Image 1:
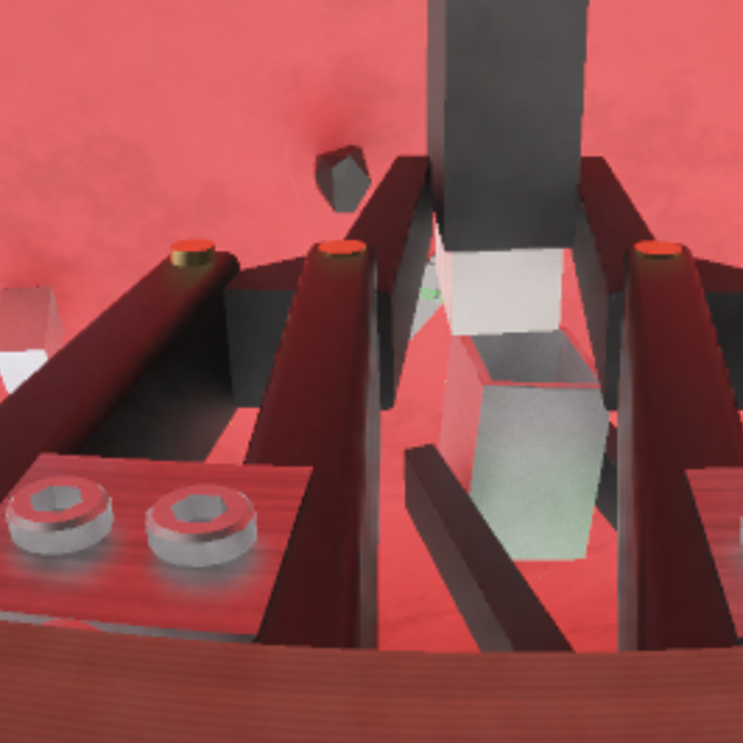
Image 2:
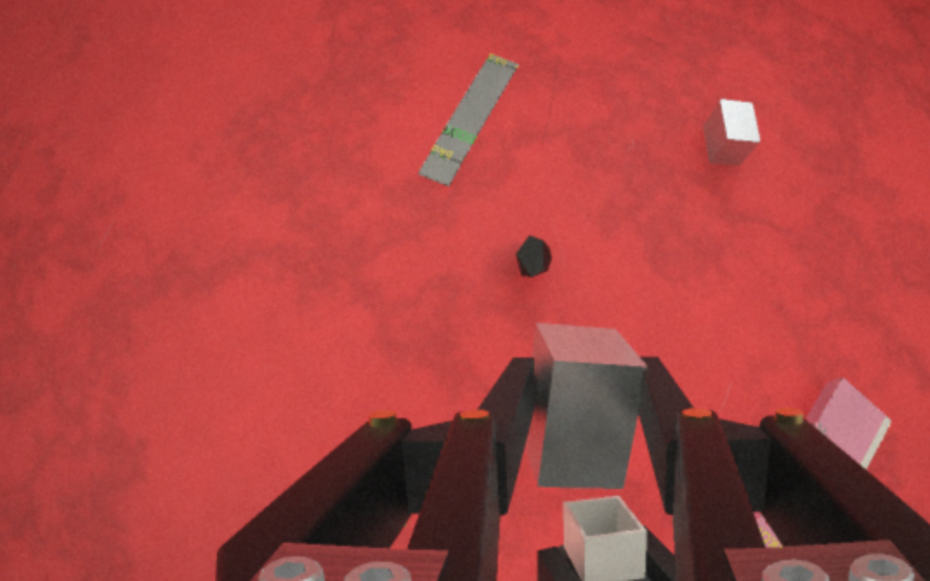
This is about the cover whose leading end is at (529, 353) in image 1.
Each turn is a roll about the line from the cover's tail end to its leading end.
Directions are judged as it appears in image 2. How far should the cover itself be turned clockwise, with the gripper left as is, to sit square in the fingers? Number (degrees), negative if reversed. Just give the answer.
12
